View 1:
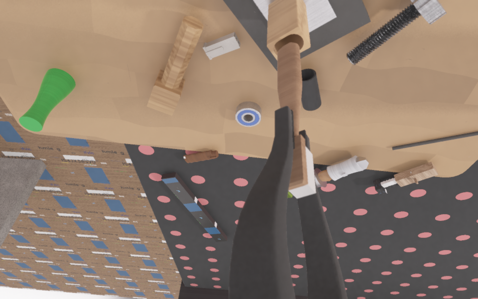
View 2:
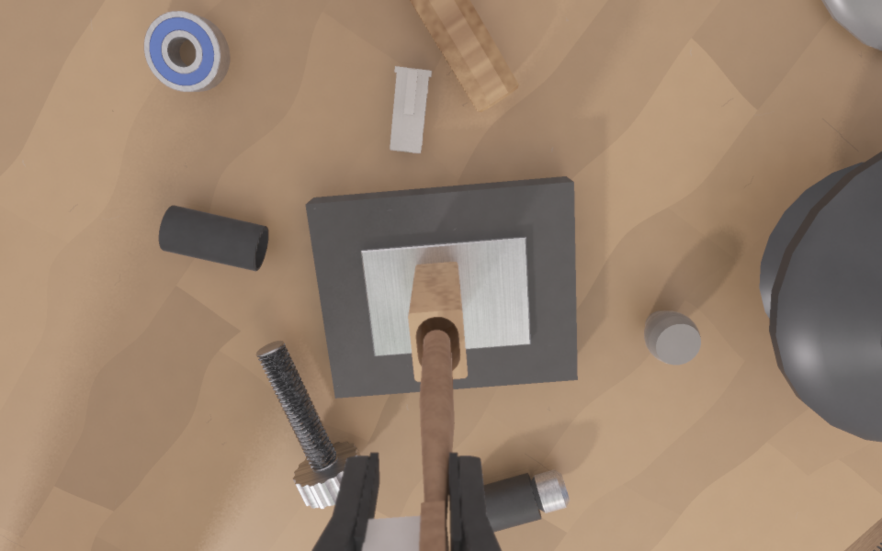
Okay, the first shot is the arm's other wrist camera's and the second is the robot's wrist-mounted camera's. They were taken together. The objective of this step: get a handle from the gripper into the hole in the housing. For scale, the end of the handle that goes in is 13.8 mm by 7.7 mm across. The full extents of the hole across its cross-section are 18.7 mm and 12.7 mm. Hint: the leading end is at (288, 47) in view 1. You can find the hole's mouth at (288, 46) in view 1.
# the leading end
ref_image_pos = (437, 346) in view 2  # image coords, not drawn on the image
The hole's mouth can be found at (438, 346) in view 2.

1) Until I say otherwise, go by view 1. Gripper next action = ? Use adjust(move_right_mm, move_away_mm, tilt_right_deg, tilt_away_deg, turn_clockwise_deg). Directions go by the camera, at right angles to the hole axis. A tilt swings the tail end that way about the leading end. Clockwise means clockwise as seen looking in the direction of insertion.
adjust(0.2, -0.2, 0, 0, 0)
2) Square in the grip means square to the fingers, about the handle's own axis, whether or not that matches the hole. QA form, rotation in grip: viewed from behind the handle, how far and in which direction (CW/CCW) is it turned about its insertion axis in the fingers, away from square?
5° CCW
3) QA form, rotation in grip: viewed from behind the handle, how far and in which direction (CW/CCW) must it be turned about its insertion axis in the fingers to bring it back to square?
5° CW
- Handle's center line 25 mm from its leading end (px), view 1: (289, 72)
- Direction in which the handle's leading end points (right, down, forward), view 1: [0.08, -0.77, 0.64]
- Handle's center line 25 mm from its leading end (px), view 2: (437, 387)
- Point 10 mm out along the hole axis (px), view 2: (438, 361)
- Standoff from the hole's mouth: 0.8 mm
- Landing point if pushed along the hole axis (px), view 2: (437, 345)
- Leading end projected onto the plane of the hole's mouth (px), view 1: (288, 46)
